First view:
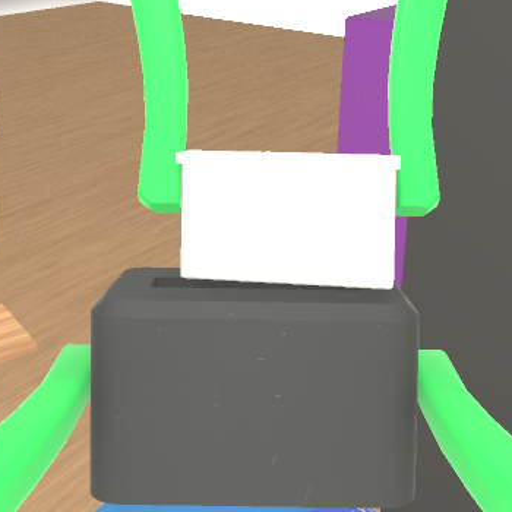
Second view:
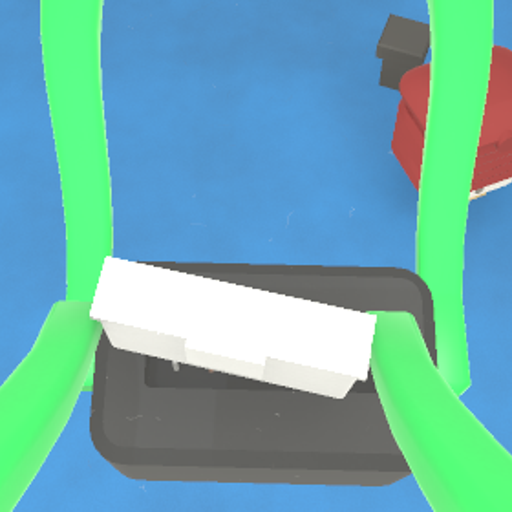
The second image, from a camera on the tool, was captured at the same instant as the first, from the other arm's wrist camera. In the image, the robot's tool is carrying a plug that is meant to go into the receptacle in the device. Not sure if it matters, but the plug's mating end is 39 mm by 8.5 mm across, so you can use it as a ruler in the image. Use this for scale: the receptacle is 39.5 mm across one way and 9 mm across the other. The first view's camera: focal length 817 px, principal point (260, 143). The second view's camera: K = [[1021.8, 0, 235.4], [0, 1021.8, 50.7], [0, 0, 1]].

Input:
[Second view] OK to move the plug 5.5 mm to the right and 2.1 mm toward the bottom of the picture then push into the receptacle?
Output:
Not yet. Turn the plug 11 degrees anticlockwise, as seen from its rear end. Then make that move, and push it straight in.
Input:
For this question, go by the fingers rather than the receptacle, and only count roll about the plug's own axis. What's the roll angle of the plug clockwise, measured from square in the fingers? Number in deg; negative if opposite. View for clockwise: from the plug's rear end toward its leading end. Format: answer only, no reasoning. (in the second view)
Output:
11
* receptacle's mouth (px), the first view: (257, 283)
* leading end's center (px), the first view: (287, 279)
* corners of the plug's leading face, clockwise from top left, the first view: (179, 278), (192, 269), (394, 280), (392, 290)
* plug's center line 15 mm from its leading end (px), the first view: (288, 198)
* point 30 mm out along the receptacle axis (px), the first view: (259, 124)
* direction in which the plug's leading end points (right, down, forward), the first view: [-0.01, 1.00, 0.05]
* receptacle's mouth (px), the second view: (265, 361)
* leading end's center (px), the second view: (231, 347)
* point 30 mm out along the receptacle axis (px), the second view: (272, 322)
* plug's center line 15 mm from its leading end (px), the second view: (232, 328)
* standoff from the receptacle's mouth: 1.3 mm
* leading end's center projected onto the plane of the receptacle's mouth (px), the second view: (231, 348)
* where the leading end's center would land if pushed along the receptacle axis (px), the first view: (287, 286)
